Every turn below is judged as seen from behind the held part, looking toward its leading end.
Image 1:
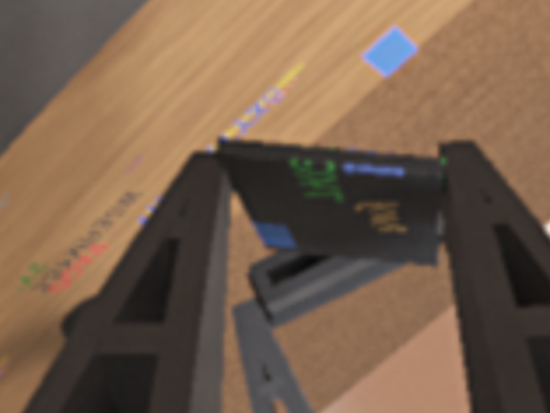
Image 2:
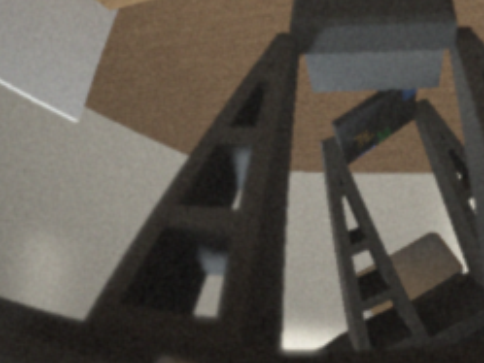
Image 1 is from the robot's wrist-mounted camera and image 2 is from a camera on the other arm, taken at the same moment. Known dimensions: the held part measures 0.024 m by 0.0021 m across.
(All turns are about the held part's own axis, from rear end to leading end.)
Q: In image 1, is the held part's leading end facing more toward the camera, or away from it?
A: away

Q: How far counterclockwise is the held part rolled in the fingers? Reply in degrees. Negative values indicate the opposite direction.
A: -10.4

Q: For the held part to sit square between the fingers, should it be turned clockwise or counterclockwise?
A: counterclockwise

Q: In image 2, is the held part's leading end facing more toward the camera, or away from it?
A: toward
